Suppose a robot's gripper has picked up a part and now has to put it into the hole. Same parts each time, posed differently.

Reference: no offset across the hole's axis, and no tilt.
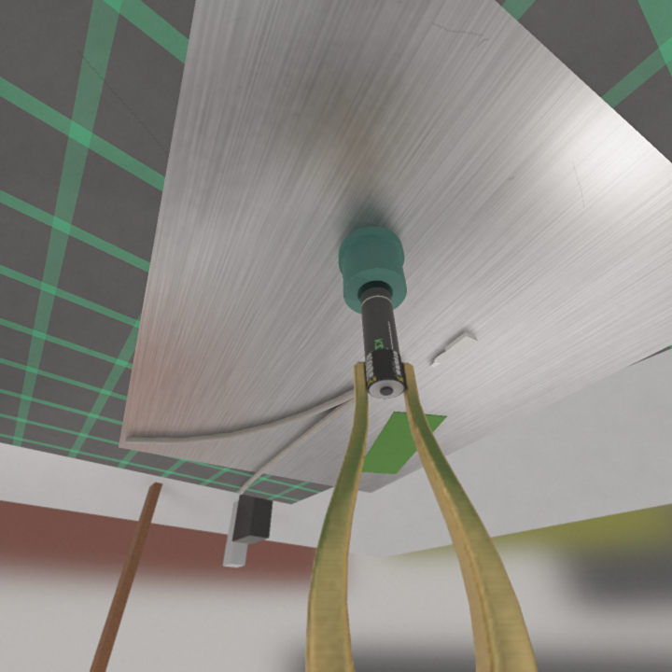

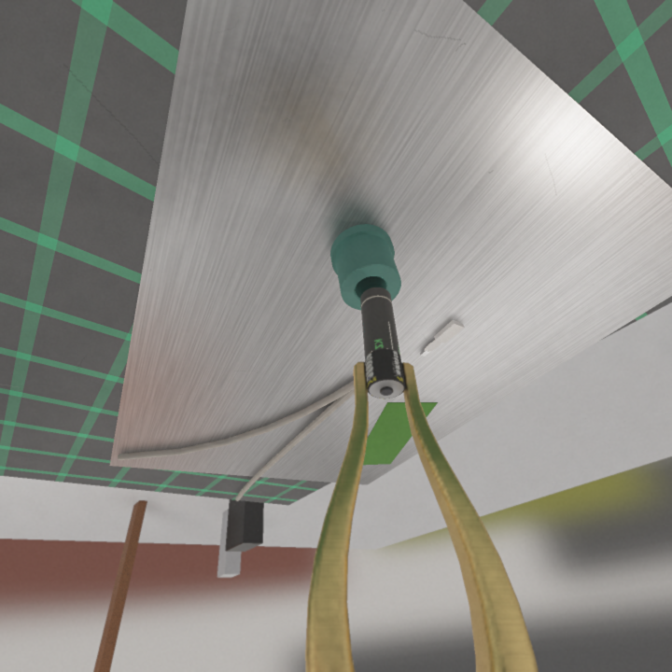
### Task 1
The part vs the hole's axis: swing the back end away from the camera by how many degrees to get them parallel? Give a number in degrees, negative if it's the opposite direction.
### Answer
1.9
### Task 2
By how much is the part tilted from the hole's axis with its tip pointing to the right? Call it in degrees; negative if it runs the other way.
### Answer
5.7
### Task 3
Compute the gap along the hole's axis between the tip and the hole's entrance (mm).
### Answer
9.4 mm

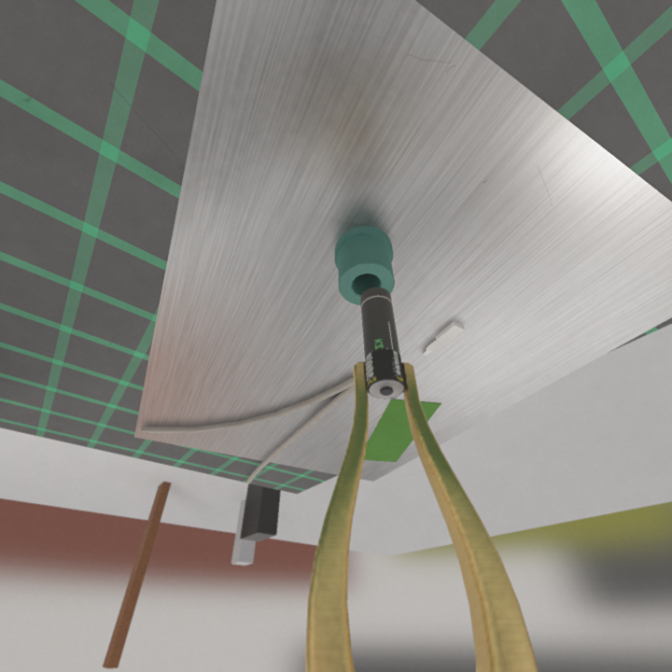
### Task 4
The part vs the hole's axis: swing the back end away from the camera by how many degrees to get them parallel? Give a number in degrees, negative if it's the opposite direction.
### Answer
0.0
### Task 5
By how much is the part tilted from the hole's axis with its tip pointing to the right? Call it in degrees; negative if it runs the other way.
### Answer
0.0
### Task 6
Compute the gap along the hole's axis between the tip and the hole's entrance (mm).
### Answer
22.3 mm

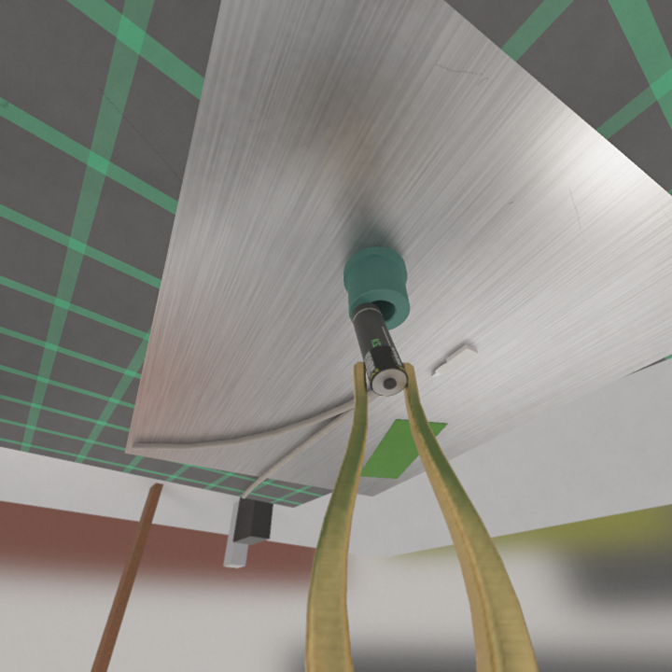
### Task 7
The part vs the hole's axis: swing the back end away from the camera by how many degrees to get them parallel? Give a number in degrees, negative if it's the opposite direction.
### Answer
14.6
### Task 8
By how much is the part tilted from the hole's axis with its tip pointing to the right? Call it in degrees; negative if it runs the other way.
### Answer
-7.8
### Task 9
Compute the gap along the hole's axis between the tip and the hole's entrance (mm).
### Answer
2.0 mm

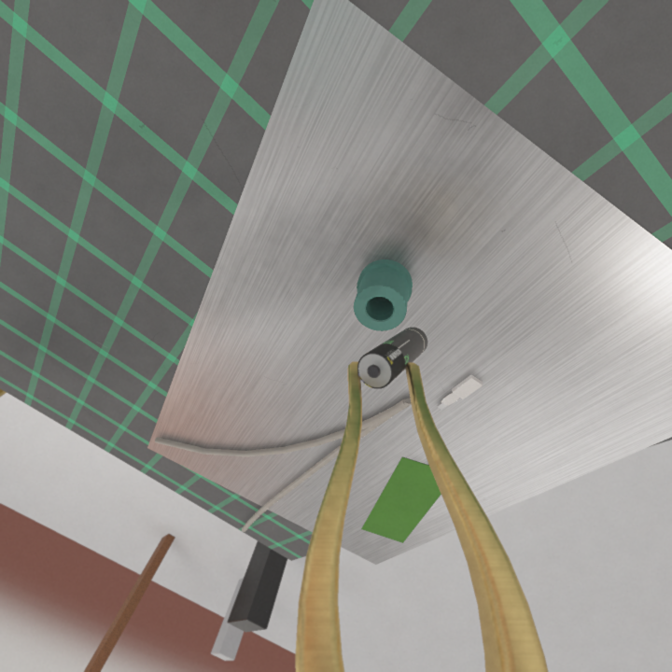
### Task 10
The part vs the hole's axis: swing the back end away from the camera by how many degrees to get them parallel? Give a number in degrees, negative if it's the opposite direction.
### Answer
19.9
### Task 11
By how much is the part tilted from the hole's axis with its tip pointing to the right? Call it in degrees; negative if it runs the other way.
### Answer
17.4
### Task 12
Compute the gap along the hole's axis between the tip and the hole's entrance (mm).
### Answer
27.5 mm

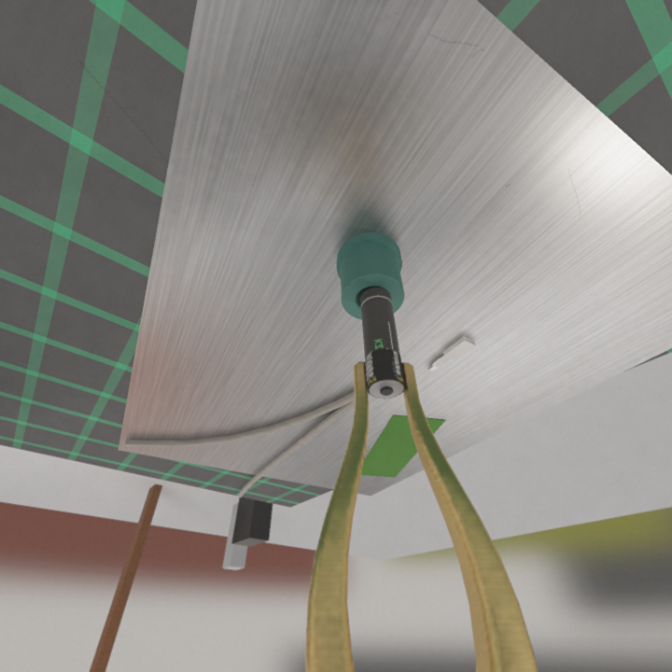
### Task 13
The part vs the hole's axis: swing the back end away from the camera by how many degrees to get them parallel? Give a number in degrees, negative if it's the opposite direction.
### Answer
-0.3
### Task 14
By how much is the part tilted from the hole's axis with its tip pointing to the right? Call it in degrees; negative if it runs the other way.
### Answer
-0.1
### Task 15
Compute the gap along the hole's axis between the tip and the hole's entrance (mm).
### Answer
1.9 mm

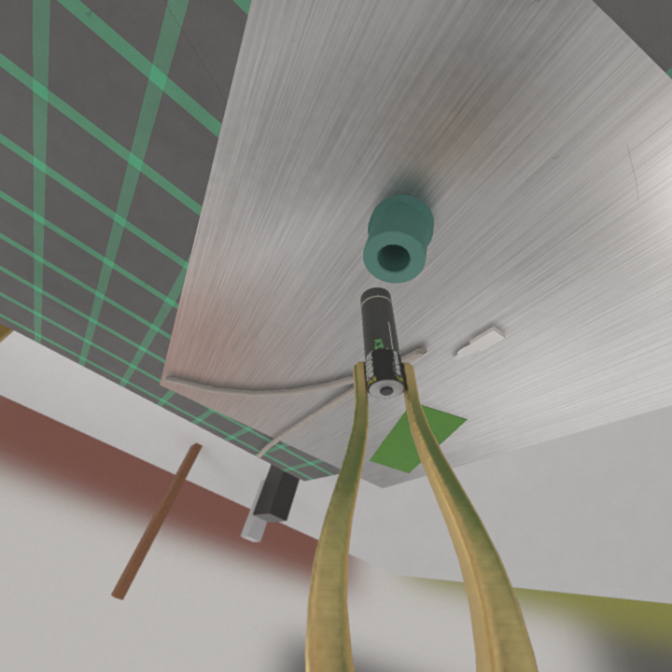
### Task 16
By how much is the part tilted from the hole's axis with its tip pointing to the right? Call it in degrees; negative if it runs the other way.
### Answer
-14.2
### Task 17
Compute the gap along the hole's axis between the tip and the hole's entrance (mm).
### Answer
19.5 mm

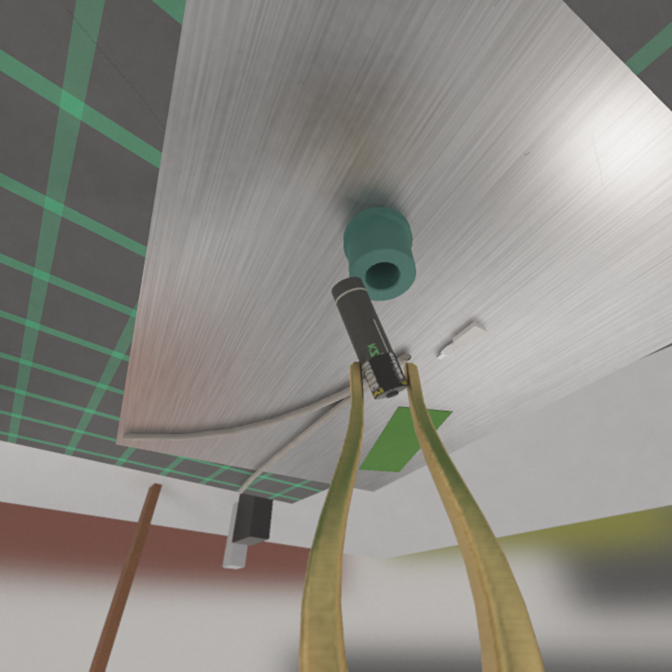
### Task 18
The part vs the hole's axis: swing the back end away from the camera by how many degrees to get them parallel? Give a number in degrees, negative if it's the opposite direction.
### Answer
-21.5
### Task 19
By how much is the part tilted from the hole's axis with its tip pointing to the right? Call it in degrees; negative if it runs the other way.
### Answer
-16.7
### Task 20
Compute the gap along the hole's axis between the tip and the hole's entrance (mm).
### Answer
7.3 mm
